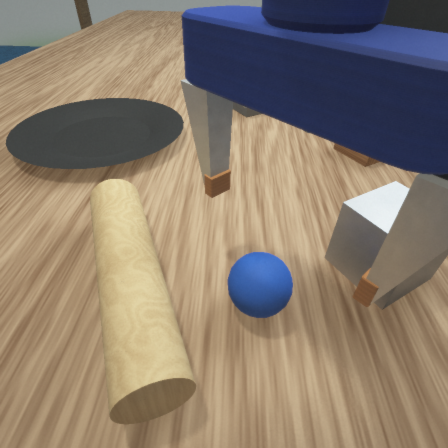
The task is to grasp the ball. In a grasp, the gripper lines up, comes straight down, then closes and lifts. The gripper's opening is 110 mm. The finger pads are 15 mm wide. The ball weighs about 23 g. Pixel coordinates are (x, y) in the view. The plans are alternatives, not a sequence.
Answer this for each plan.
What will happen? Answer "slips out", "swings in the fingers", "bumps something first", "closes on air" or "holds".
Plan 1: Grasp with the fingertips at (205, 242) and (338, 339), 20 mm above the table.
holds
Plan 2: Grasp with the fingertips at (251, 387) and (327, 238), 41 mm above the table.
closes on air
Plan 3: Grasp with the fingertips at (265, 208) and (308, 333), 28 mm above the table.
slips out
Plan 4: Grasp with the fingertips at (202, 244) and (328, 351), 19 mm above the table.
holds
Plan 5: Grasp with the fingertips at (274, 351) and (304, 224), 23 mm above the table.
slips out
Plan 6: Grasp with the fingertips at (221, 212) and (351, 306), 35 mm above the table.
slips out
